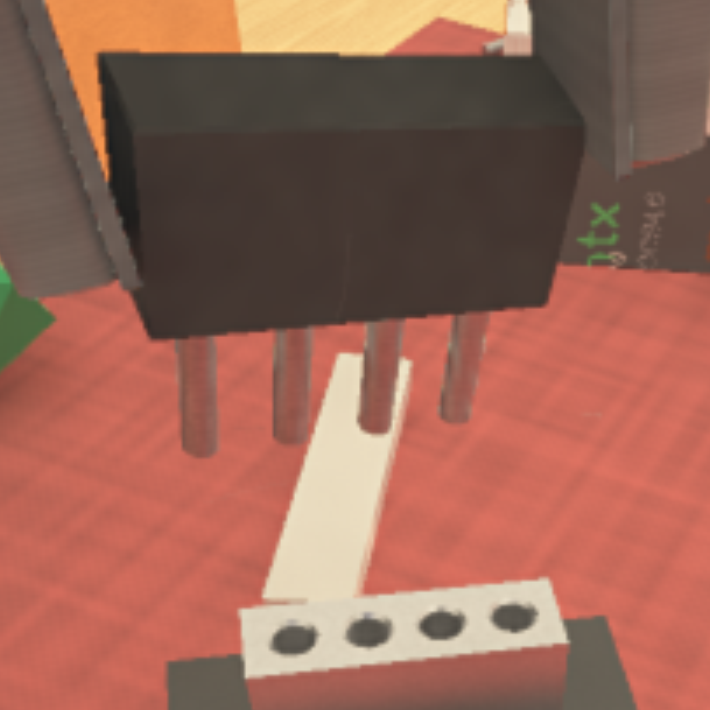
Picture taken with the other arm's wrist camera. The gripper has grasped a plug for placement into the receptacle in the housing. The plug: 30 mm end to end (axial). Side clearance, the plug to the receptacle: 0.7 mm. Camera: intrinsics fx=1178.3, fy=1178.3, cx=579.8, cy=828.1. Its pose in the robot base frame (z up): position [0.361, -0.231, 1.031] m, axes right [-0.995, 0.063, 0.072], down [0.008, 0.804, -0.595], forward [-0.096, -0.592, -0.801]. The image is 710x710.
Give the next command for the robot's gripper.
Swing the plug's tail end 8° left and 6° away from the camera, pivoting on its lower end. Turn it 14° clockwise, as seen from its tail end. Shift the plug 5 mm right. Then guide it straight in.
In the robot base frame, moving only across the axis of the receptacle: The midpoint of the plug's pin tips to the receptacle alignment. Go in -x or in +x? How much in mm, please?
-x, 5 mm
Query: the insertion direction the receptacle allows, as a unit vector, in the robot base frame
[0.00, 0.00, -1.00]
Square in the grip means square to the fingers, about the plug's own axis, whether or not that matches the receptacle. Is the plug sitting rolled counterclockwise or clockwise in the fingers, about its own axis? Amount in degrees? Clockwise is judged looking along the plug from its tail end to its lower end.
counterclockwise, 3°
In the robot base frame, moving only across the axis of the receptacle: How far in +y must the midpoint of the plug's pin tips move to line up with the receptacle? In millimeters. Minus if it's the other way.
-1
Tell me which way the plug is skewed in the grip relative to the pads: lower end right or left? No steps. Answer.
left
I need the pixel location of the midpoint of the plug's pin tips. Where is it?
(332, 429)
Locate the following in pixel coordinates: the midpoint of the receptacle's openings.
(404, 625)
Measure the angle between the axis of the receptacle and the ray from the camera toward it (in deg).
46°
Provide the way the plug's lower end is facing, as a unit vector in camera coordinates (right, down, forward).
[-0.23, 0.51, 0.83]
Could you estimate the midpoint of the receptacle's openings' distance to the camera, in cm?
13.2 cm
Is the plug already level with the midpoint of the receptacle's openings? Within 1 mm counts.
no
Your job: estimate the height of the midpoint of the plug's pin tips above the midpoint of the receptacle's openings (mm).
25 mm
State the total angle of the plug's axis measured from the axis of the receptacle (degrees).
11°
